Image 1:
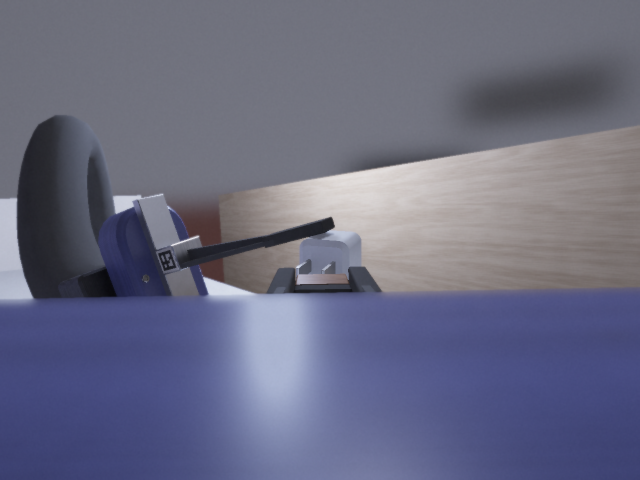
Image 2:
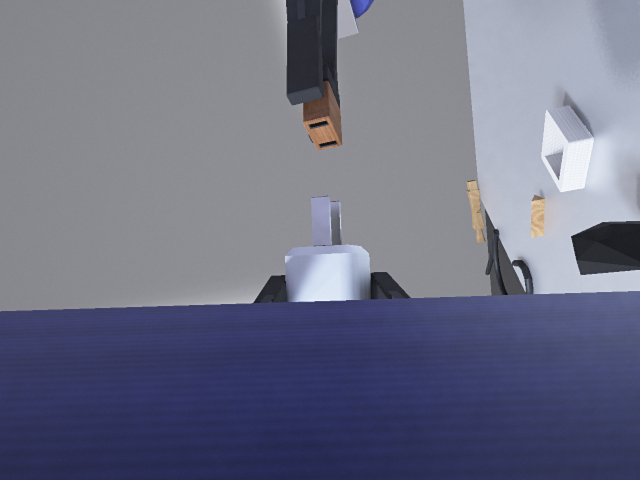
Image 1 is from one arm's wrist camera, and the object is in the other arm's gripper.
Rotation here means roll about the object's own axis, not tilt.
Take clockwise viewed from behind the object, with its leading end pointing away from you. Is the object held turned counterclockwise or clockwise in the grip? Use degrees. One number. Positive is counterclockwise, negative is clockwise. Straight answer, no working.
18
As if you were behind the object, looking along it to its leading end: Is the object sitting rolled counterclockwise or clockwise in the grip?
counterclockwise
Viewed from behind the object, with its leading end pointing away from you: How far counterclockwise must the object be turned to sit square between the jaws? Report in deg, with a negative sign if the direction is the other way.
-18
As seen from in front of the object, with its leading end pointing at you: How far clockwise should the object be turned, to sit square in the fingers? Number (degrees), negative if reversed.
-18
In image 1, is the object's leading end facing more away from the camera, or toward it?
toward
